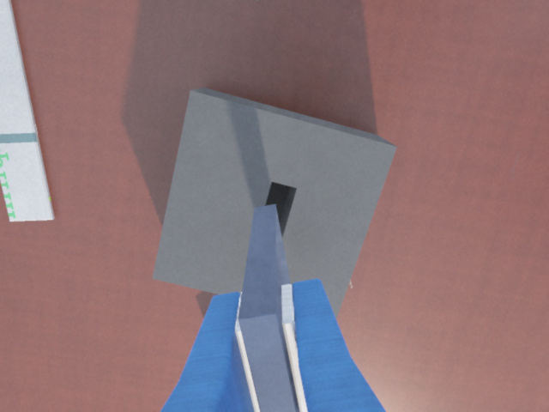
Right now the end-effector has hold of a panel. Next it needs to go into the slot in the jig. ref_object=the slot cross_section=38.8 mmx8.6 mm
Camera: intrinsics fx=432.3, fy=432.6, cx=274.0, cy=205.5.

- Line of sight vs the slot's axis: 21°
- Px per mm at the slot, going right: 2.9
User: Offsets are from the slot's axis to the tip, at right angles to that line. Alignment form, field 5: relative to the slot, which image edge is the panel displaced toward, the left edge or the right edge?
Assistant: Right edge
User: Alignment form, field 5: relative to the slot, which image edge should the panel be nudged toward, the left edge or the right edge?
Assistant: Left edge
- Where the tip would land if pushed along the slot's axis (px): x=275, y=246
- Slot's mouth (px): x=269, y=238
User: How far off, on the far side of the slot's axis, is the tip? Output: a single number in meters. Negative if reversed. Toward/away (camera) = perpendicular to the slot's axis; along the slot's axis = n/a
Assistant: 0.0028
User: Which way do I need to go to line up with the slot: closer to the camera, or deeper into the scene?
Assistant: Closer to the camera.
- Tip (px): x=275, y=260
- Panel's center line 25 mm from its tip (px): x=276, y=300
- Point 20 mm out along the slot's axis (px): x=268, y=263
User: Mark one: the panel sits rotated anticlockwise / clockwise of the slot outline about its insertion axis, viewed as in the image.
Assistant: anticlockwise
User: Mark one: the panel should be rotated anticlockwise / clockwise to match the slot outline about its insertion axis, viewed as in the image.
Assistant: clockwise
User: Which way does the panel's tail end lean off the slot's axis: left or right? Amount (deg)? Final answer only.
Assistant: 0°
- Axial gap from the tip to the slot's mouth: 0.0118 m
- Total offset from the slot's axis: 0.0036 m
